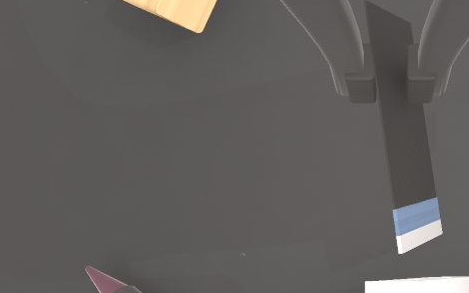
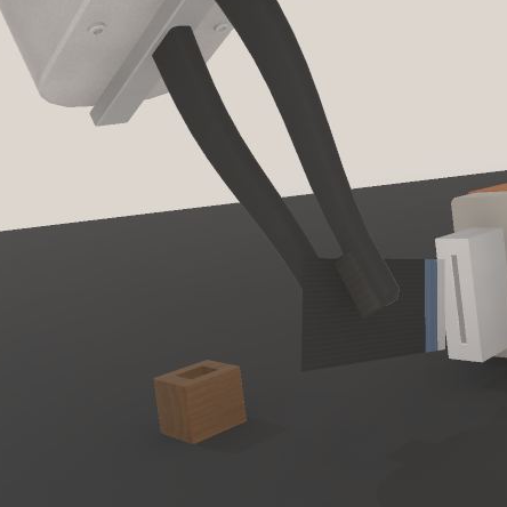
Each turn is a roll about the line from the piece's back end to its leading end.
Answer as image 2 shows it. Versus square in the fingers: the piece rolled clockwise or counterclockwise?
clockwise
